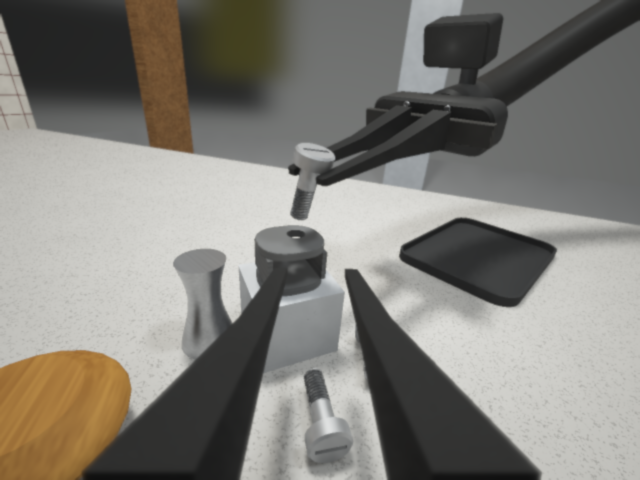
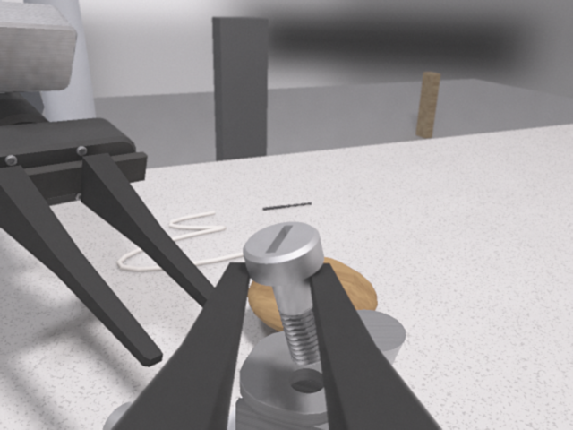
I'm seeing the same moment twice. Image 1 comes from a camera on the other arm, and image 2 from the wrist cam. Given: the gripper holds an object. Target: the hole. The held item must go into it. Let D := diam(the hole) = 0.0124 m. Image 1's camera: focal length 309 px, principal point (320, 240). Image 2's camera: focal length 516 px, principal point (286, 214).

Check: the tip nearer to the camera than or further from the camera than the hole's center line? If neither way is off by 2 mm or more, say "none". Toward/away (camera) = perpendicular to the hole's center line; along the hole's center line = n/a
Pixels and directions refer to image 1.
none

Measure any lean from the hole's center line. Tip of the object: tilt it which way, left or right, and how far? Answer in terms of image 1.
11° to the right

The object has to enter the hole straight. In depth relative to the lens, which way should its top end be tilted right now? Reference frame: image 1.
Away from the lens
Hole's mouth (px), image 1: (296, 233)
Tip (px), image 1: (298, 215)
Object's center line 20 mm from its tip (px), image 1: (306, 187)
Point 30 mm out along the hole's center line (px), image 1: (297, 188)
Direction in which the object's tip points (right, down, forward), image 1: [-0.26, 0.79, 0.55]
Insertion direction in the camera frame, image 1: [-0.07, 0.90, 0.44]
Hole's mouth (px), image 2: (307, 380)
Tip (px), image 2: (309, 354)
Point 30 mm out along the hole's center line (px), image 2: (311, 303)
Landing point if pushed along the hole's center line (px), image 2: (307, 384)
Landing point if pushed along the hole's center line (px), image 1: (298, 233)

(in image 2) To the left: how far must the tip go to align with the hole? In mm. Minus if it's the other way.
0.2

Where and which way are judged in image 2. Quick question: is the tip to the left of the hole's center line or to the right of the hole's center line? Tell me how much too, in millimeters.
0.2 mm right

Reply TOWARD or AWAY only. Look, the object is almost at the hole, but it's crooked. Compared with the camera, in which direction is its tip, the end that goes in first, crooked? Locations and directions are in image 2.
AWAY
